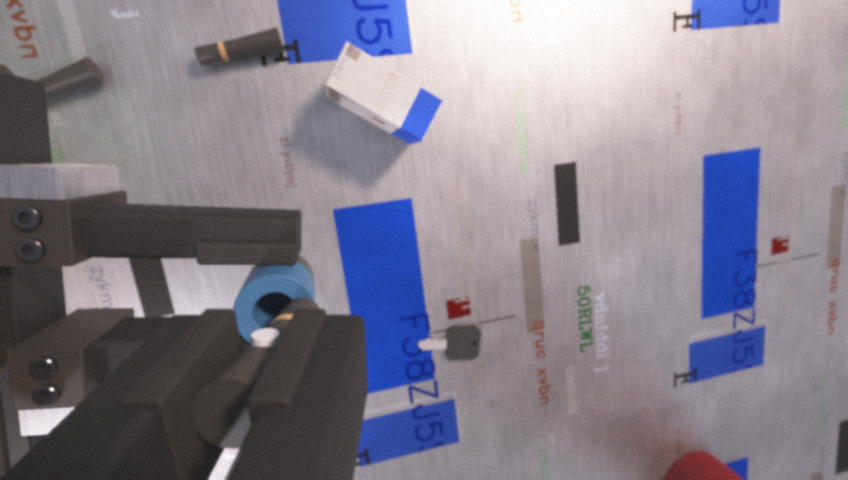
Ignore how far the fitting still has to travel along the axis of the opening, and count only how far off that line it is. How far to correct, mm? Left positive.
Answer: 7.5 mm
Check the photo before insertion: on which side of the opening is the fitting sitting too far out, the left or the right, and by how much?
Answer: The right, 7.5 mm
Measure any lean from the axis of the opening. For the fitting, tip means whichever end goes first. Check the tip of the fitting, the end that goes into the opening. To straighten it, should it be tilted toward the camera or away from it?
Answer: Away from it
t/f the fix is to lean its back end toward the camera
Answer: true
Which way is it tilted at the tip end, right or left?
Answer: right
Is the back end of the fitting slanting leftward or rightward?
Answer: It slants leftward.
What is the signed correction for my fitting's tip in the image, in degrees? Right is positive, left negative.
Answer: -14°
